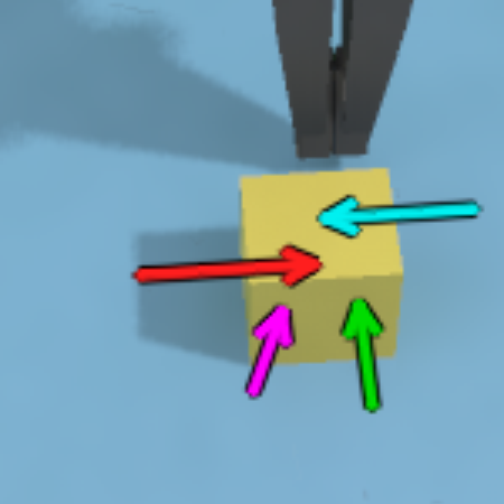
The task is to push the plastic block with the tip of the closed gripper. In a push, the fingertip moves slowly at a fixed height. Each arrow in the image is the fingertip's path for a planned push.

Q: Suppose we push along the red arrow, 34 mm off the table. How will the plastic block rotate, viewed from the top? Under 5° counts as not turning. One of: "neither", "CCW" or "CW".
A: CCW

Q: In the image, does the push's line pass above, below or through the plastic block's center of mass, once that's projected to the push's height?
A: Below it

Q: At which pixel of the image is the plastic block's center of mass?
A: (318, 268)

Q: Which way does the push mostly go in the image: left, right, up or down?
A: right

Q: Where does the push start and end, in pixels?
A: From (140, 275) to (314, 264)
